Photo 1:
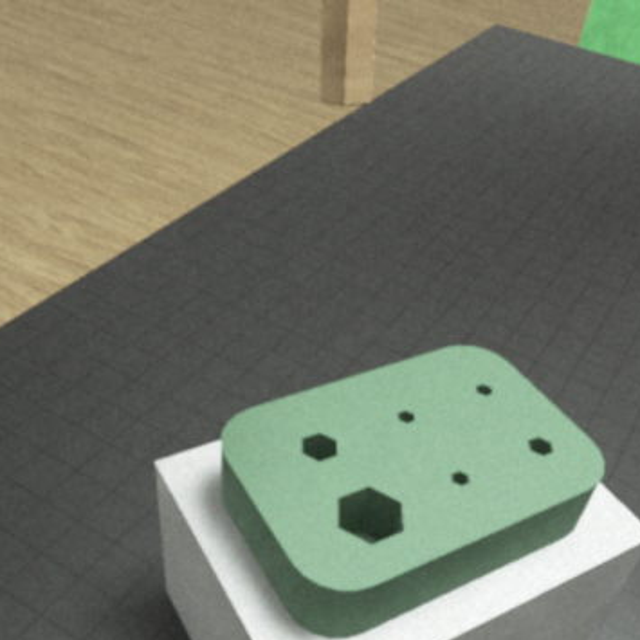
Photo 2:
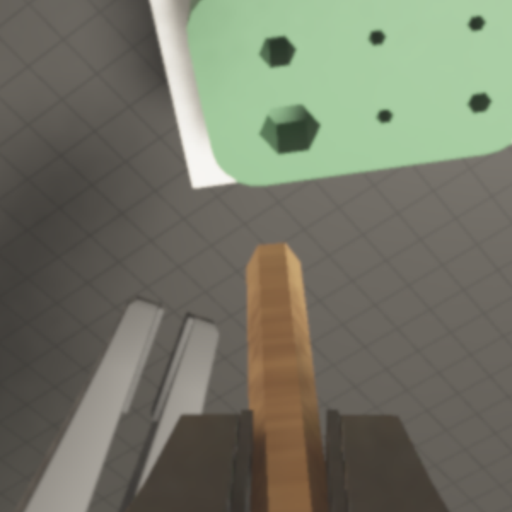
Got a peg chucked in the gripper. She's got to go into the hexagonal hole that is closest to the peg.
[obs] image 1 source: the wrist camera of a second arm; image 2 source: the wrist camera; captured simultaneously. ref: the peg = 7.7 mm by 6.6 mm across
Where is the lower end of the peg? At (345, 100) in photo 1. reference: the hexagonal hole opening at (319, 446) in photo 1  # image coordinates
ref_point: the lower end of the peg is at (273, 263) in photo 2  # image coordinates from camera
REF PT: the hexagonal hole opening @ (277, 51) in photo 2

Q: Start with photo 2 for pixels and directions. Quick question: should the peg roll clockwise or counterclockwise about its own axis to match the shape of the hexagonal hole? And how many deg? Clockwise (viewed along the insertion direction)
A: counterclockwise, 4°

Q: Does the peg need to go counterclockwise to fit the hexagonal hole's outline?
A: Yes

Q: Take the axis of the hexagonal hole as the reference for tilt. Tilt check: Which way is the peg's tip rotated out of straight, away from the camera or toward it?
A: The tip is rotated 10° away from the camera.

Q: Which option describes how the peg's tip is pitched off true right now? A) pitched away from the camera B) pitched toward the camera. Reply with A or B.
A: A
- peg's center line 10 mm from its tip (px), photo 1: (349, 15)
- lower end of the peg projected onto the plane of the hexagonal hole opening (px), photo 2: (263, 57)
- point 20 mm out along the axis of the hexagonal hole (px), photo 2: (281, 97)

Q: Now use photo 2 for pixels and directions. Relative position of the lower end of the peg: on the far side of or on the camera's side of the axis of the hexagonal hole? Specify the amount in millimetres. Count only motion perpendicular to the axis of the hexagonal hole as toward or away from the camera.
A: far side, 1.0 mm

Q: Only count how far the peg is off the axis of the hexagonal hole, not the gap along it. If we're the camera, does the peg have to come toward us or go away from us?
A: toward us
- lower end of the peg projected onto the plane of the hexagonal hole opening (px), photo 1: (307, 454)

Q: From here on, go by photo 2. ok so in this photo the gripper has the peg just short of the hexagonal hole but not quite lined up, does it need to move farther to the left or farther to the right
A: farther to the right

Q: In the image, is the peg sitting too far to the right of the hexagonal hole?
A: No
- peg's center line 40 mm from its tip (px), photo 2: (286, 445)
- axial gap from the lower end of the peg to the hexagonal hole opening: 68.1 mm
